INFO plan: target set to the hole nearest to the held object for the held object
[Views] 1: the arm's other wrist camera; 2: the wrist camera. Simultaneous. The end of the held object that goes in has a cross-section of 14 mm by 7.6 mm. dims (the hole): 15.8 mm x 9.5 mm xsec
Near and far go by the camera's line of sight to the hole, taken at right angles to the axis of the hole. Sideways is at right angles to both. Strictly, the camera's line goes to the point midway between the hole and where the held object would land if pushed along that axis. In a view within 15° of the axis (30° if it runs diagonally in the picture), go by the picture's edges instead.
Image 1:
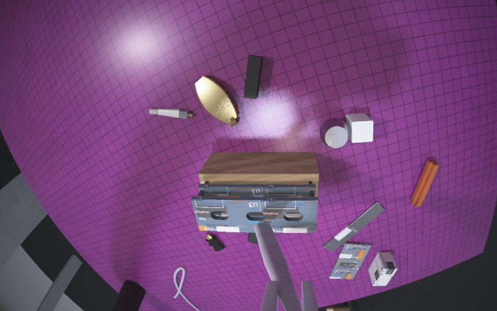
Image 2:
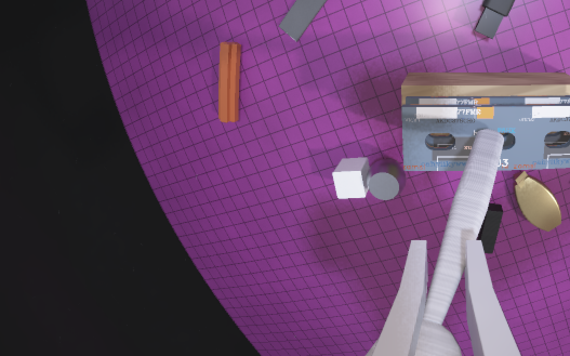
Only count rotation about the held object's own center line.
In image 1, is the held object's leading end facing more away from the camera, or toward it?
Away
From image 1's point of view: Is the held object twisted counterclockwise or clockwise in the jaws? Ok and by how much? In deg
Clockwise, 8 degrees
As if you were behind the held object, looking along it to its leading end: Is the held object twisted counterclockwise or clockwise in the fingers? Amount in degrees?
Clockwise, 8 degrees
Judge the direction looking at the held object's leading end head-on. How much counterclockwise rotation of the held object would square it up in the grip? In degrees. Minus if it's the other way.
-8
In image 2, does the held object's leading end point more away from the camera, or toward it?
Away
